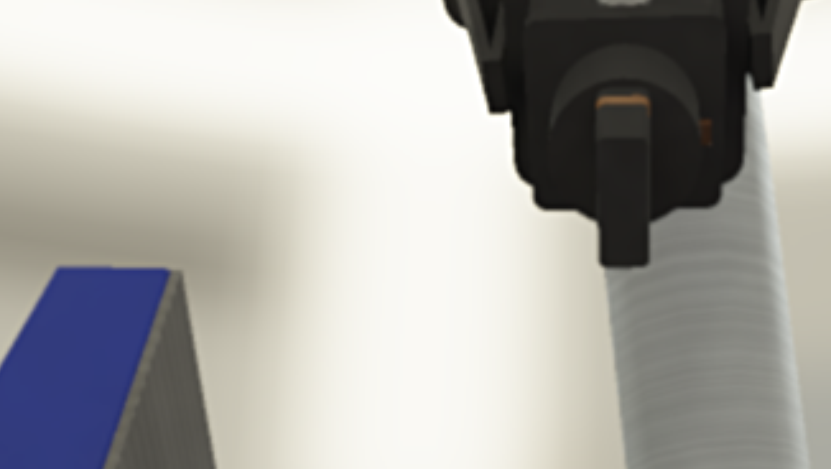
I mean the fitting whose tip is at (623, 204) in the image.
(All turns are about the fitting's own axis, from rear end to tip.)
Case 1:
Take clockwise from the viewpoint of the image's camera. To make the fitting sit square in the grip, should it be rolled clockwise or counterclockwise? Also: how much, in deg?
Counterclockwise, 4 deg
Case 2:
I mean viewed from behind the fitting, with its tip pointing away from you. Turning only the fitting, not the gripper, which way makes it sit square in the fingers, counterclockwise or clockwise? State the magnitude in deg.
Clockwise, 4 deg
